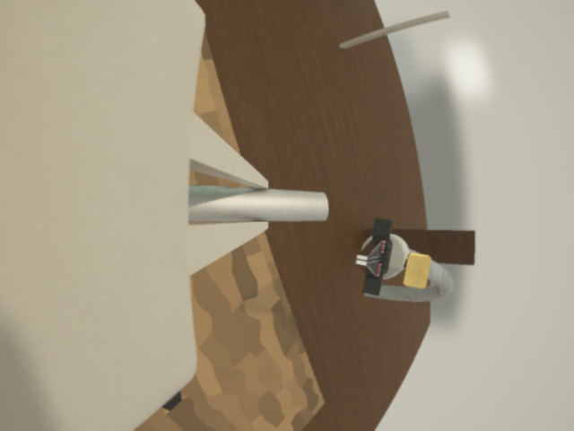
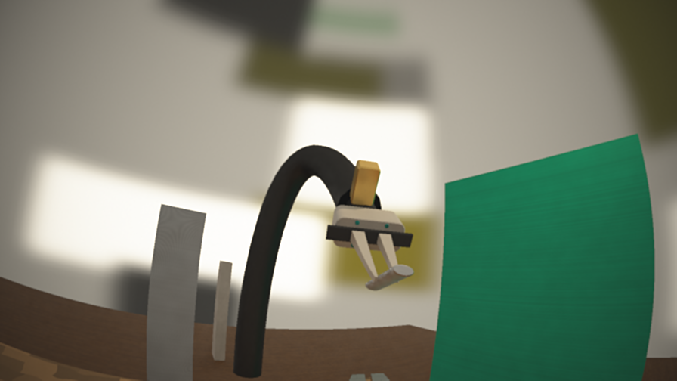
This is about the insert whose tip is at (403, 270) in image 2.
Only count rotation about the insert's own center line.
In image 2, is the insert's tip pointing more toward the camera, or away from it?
Toward
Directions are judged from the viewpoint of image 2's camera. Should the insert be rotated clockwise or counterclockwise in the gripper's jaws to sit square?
Counterclockwise
